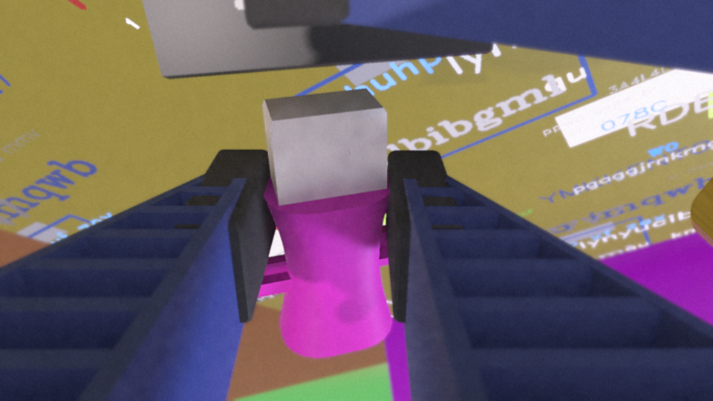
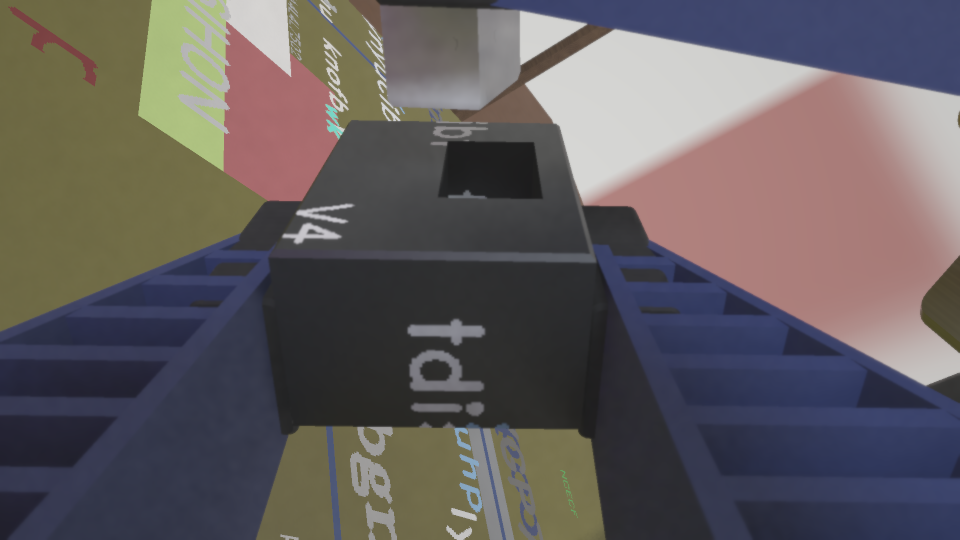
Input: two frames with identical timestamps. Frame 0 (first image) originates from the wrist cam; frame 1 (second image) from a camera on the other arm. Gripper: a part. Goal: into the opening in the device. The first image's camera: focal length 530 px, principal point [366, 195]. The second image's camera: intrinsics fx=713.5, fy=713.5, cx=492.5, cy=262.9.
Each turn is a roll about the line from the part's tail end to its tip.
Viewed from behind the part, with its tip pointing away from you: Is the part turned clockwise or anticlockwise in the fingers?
clockwise
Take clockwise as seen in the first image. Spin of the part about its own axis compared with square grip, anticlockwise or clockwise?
anticlockwise
